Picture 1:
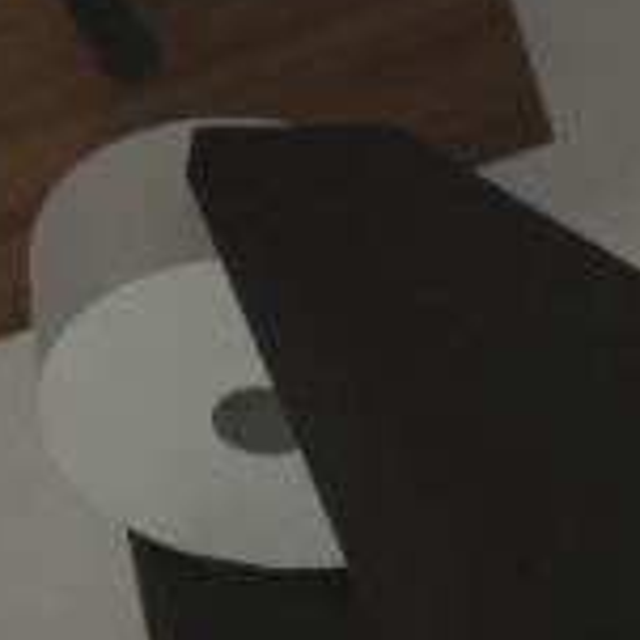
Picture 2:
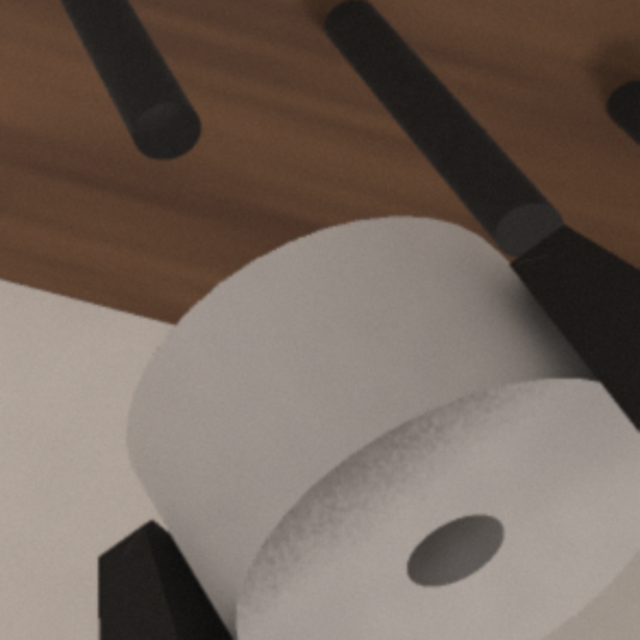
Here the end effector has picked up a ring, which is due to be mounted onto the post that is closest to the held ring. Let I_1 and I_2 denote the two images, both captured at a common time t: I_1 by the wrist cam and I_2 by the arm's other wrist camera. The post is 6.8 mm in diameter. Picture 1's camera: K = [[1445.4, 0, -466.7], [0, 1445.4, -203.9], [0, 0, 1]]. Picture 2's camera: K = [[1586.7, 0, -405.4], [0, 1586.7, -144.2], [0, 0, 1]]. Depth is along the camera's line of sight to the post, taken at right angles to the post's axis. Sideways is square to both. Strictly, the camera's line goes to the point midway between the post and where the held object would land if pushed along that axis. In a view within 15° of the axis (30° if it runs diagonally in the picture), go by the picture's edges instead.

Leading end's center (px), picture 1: (229, 268)
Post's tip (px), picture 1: (131, 57)
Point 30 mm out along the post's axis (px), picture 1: (245, 238)
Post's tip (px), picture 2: (167, 131)
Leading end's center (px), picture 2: (320, 376)
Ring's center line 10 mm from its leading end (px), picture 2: (397, 476)
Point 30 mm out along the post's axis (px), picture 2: (278, 329)
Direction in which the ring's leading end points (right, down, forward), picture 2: [-0.19, -0.47, 0.86]
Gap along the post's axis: 33.7 mm
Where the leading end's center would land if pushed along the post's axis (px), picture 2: (188, 146)
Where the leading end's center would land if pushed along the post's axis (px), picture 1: (104, 59)
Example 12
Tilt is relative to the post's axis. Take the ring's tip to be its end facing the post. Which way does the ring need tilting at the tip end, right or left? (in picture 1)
Left
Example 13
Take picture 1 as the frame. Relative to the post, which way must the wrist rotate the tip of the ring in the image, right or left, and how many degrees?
Left, 13 degrees
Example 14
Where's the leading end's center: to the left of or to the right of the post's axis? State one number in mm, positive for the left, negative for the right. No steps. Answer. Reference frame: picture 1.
2.6
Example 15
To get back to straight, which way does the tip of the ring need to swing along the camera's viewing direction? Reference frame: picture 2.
Away from the camera
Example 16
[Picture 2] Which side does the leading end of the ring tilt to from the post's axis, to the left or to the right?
Left
